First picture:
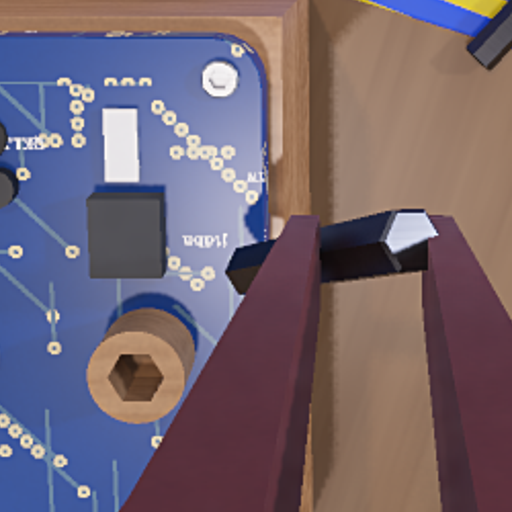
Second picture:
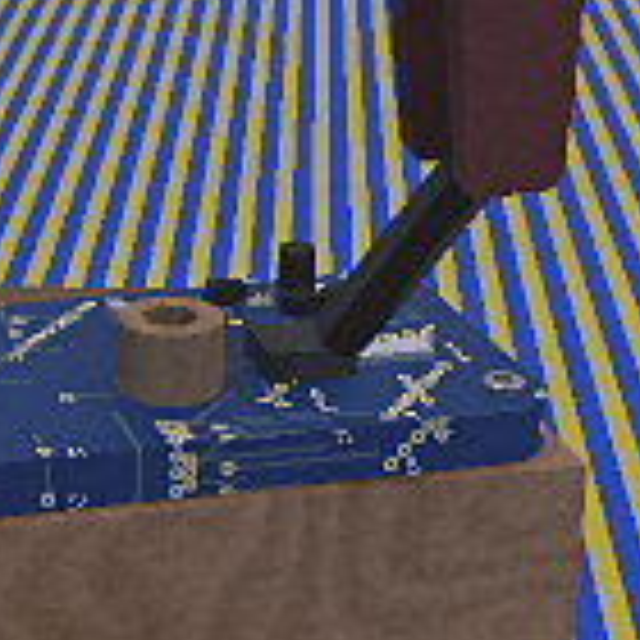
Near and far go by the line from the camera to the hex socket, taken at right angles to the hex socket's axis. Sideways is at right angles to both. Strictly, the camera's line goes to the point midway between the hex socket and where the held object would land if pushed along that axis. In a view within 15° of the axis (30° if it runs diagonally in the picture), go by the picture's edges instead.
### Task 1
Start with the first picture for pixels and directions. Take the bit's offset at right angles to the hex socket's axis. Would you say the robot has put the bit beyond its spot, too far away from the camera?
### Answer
No
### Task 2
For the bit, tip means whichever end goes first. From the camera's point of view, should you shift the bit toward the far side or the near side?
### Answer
The far side
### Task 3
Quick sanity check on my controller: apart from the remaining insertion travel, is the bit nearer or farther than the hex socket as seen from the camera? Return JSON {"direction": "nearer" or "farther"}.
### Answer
{"direction": "nearer"}
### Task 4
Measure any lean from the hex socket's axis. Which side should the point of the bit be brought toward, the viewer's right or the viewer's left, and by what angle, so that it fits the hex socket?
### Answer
The viewer's right, 16°
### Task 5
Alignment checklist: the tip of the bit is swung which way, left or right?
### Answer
left
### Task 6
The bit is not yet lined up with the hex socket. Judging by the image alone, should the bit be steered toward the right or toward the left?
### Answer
Toward the left
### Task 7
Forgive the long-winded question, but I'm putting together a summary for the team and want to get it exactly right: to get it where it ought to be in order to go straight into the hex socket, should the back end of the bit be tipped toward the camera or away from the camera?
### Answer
Away
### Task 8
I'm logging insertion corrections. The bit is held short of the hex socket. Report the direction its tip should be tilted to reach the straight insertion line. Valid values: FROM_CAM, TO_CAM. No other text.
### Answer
TO_CAM
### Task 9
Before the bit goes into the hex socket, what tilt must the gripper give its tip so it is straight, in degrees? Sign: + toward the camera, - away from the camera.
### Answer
+30°
